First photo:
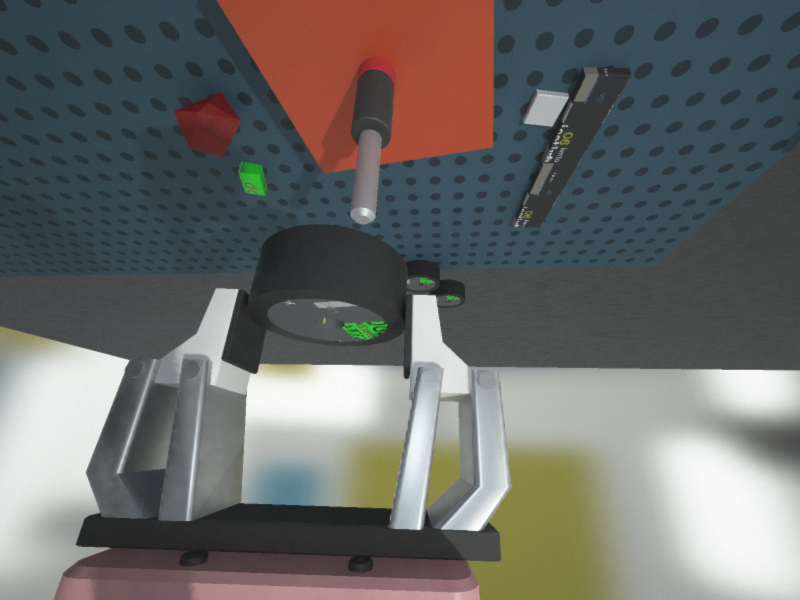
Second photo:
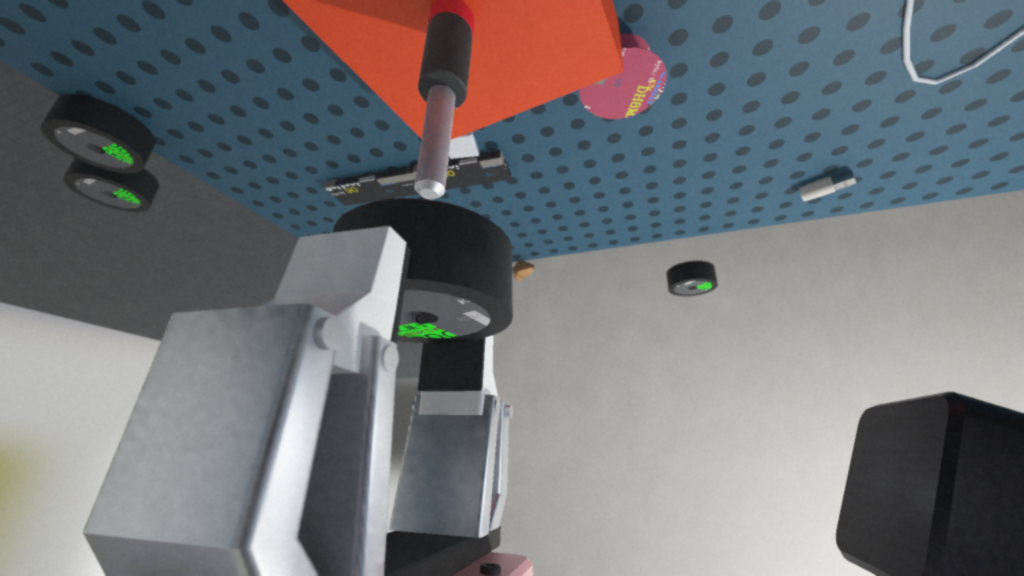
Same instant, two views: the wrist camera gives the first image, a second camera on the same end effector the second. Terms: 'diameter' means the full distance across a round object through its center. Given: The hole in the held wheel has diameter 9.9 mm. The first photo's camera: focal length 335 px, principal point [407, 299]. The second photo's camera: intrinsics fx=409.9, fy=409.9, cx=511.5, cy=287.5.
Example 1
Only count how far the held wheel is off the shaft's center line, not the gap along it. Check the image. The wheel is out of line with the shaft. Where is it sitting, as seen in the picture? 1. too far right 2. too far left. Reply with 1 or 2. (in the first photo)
2
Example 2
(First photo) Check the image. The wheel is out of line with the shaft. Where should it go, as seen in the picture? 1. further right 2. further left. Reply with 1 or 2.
1
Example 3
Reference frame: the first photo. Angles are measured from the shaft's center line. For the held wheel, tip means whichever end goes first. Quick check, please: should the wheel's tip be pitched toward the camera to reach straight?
Yes
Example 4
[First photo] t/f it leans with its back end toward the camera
true
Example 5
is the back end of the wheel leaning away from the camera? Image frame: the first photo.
no
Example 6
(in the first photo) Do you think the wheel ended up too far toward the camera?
Yes
